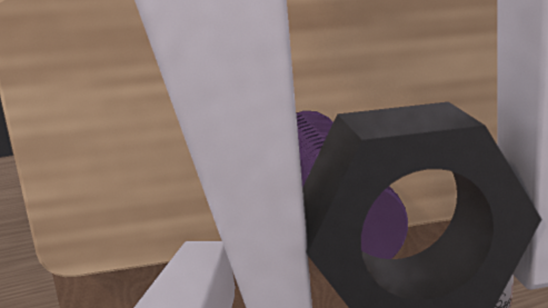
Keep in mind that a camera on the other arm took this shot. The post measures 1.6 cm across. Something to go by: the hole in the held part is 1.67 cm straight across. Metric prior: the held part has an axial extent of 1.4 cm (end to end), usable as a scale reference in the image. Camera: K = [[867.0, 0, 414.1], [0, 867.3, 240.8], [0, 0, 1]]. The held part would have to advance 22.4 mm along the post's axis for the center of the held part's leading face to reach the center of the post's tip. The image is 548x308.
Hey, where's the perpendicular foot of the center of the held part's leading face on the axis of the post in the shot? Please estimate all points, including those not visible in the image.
(403, 286)
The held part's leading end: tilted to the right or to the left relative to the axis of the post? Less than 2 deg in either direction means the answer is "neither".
neither
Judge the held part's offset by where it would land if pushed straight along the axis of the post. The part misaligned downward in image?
No
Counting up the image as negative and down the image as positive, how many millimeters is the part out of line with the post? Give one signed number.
-12.8 mm
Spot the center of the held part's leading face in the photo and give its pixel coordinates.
(398, 201)
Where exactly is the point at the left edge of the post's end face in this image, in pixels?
(320, 234)
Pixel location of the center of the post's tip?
(363, 229)
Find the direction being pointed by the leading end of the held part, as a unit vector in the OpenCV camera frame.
[-0.29, -0.35, 0.89]
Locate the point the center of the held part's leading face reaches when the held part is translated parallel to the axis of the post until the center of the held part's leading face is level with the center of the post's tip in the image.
(357, 154)
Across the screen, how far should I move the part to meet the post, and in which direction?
0.7 mm to the right
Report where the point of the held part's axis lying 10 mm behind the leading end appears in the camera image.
(419, 226)
